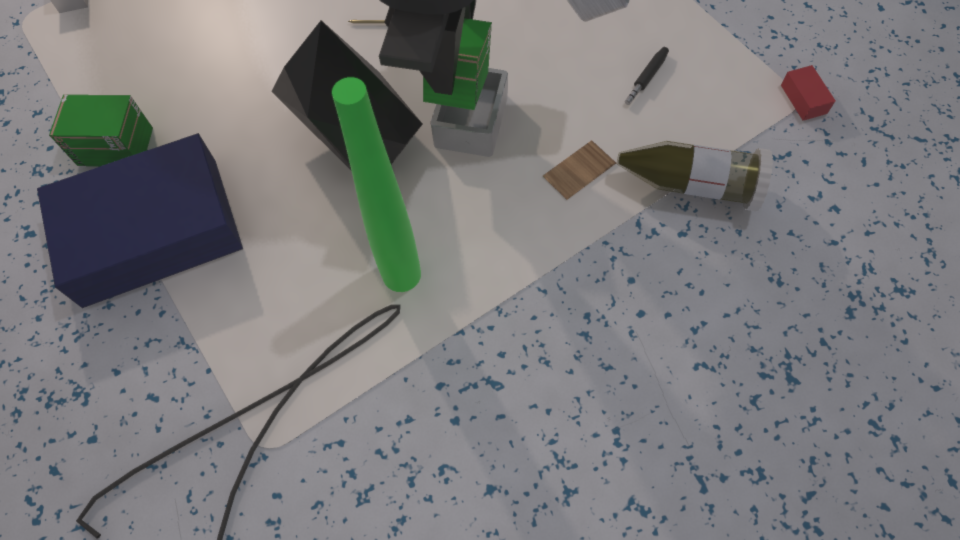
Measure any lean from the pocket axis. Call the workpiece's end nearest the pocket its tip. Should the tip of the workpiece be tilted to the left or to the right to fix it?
The tip should be tilted to the right.
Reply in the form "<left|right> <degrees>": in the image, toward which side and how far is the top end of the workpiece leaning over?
right 5.9
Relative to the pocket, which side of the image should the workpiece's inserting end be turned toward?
Right
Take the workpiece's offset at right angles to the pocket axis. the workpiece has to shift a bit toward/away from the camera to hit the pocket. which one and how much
away, 3.6 mm
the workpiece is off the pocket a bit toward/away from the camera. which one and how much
toward, 3.6 mm
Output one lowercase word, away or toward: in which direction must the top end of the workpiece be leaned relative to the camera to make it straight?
toward
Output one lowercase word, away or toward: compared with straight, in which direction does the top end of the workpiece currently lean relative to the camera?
away
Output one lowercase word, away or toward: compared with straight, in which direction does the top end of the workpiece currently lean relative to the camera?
away
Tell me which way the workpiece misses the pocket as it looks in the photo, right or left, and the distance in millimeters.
Left, 6.4 millimeters
